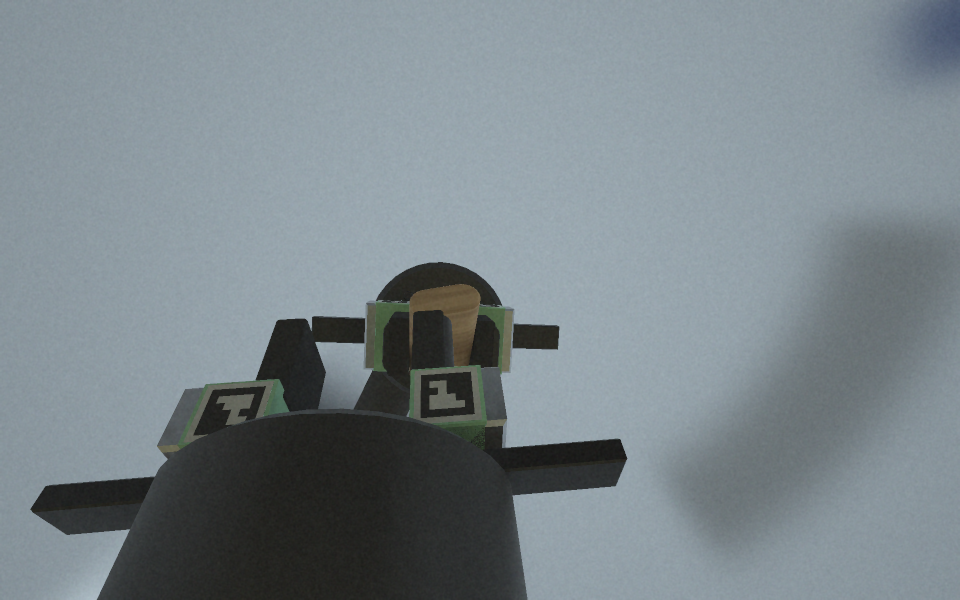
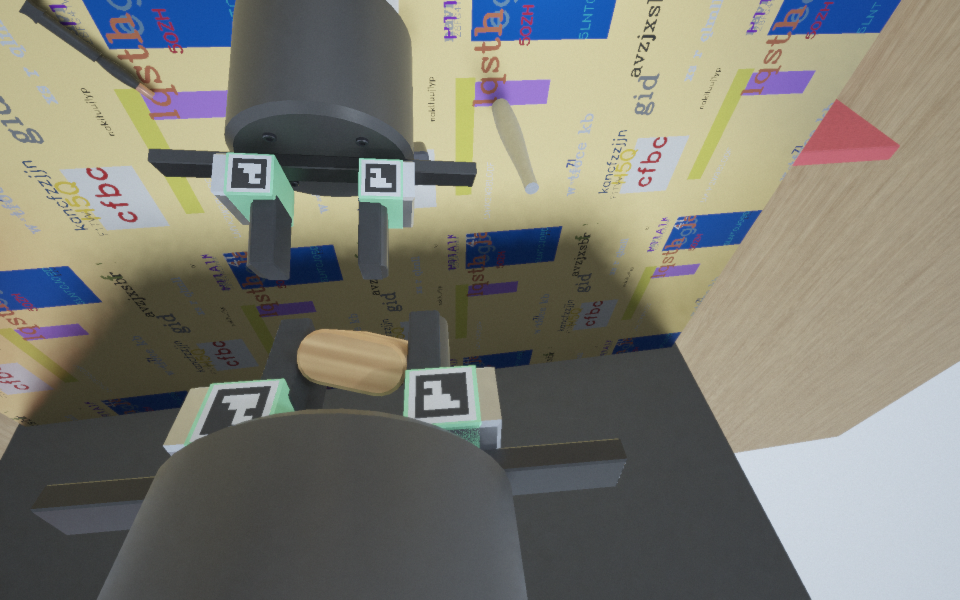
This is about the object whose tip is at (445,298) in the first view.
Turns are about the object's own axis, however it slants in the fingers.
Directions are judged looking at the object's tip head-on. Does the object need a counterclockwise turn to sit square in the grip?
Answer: No
